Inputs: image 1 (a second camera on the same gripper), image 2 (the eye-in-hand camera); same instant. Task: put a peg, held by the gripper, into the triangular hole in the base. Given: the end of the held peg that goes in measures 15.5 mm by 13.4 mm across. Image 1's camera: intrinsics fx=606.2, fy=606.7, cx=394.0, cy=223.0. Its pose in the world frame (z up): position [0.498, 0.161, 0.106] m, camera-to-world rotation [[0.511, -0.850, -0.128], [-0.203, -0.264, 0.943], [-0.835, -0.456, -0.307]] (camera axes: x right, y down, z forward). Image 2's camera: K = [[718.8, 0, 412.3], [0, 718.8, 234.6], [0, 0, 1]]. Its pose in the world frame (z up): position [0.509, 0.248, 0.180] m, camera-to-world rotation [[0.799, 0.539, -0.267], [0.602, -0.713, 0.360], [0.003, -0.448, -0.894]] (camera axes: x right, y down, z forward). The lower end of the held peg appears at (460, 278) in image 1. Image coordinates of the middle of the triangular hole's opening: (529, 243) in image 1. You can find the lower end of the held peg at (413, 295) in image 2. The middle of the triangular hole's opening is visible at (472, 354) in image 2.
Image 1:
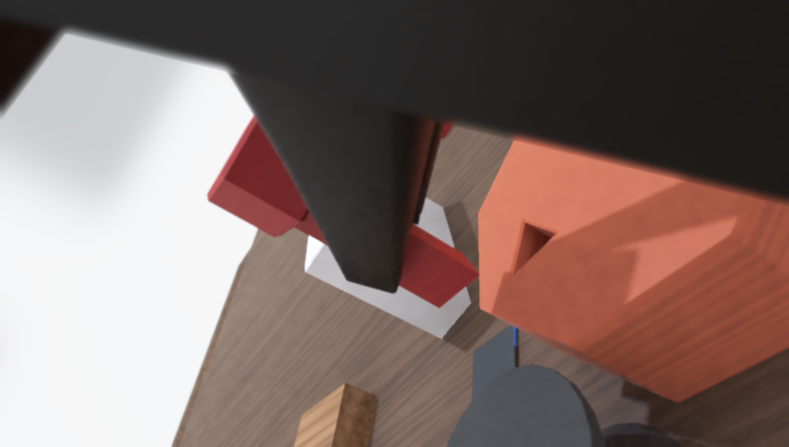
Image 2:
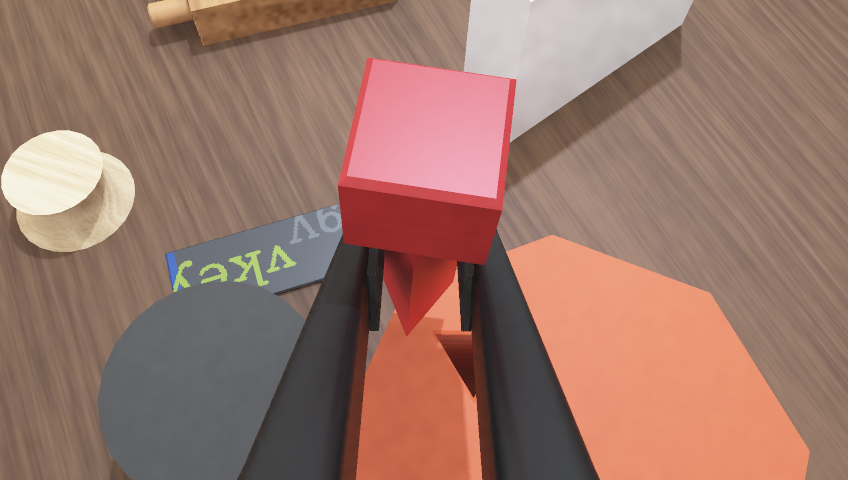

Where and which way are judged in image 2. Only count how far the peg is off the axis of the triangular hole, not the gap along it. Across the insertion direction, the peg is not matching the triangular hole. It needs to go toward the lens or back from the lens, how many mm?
Toward the lens, 7.2 mm.
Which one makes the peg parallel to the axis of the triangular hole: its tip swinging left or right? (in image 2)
Right
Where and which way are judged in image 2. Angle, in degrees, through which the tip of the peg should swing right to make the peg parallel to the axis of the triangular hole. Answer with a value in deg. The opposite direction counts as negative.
2
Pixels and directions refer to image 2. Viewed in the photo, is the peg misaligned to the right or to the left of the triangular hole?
Left
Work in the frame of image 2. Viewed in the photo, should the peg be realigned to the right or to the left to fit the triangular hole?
Right
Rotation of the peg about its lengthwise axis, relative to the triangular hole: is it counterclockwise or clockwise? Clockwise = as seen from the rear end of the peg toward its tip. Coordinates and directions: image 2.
Clockwise
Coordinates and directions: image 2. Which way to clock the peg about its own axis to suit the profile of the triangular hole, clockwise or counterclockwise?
Counterclockwise
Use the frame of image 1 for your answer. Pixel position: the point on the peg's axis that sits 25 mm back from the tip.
(373, 227)
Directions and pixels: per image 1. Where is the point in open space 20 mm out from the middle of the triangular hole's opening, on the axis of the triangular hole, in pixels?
(463, 204)
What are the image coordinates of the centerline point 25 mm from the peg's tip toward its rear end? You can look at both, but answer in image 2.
(418, 242)
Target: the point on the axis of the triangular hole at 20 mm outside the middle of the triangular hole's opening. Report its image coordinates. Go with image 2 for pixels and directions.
(480, 322)
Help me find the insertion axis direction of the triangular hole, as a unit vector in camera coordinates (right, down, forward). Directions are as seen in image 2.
[0.00, 0.45, 0.89]
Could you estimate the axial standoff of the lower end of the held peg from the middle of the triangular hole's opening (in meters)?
0.0109
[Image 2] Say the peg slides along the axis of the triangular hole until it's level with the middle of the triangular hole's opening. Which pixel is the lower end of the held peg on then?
(413, 314)
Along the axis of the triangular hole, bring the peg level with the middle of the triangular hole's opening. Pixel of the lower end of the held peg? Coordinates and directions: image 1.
(495, 297)
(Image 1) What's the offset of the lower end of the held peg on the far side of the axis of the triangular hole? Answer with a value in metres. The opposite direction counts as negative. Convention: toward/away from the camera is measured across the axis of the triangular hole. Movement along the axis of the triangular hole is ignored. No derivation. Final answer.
0.0012
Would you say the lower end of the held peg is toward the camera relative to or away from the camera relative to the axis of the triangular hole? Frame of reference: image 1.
Away
